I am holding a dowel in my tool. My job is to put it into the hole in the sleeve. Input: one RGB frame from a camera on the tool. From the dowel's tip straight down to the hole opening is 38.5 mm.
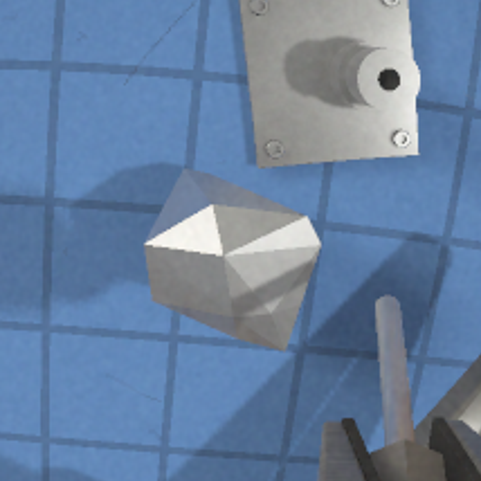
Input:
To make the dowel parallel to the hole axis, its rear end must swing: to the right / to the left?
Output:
right
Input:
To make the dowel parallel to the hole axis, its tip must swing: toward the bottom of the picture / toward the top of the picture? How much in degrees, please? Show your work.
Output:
Tip at (387, 306)
30 mm back along its center line: (396, 398)
If it were straight, that would be at (425, 360)
The difference has a component of 42.5 px toward the bottom of the picture
At about 4.83 px/mm, that's 42.5 / 4.83 = 8.8 mm
Its rear end leans asin(8.8 / 30) = 17° that way, so its tip points toward the top of the picture
Answer: down, 17 degrees
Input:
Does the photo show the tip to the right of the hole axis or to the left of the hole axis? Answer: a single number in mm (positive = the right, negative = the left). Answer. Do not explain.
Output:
-7.1
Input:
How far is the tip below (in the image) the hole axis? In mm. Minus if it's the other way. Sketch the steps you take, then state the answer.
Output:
Tip at (387, 306), hole at (389, 79)
Gap along the axis ≈ 38.5 mm
Pushed straight in, it lands at (352, 258)
Its miss has a component of 180.9 px toward the bottom of the picture
Scale that way ≈ 3.74 px/mm
Offset = 180.9 / 3.74 = 48.4 mm
Answer: 48.4
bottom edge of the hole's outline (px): (388, 91)
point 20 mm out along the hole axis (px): (411, 83)
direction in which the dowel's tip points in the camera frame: [0.14, -0.67, 0.73]
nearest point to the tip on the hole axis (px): (435, 88)
